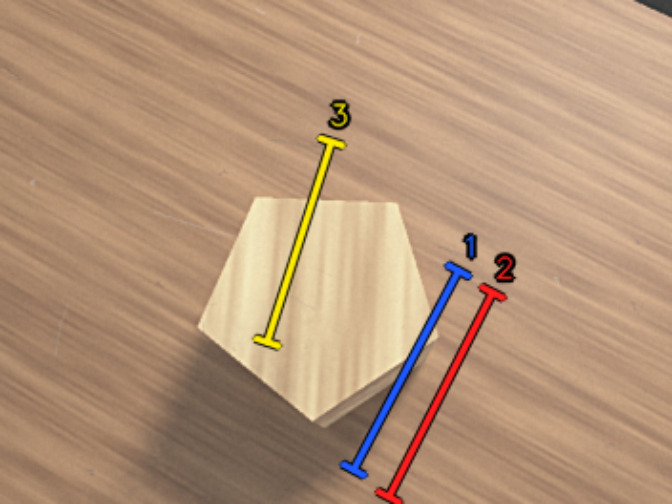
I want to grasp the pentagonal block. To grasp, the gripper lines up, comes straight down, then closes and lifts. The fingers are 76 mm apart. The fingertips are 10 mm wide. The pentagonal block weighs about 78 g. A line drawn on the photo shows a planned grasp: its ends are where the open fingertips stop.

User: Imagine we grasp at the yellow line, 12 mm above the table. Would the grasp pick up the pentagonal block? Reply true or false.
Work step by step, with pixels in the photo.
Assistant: Open fingertips: (267, 342) and (331, 141)
Way in: a finger hits the pentagonal block at (238, 323).
Answer: false
